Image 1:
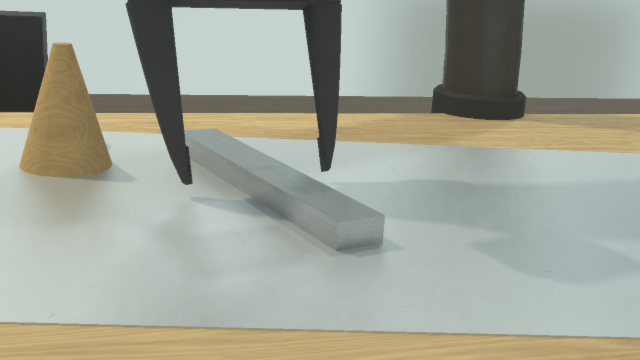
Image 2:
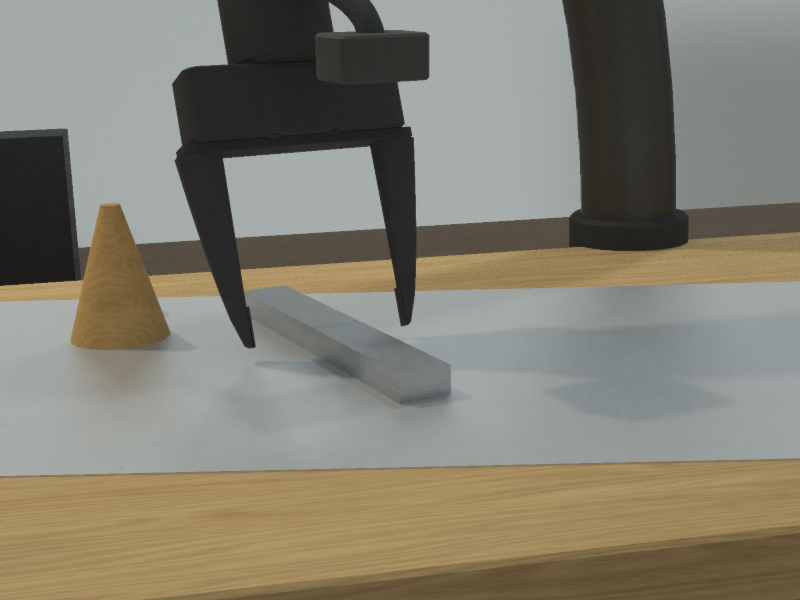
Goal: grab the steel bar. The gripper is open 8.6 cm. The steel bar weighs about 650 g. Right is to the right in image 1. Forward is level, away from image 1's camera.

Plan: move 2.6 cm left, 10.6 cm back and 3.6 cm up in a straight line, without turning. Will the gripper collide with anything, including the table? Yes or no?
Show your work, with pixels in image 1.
Path of the gripper's tip: (260, 177) to (186, 162)
Height above the table: 0.7 cm to 4.3 cm
Nothing is in the way.
Answer: No
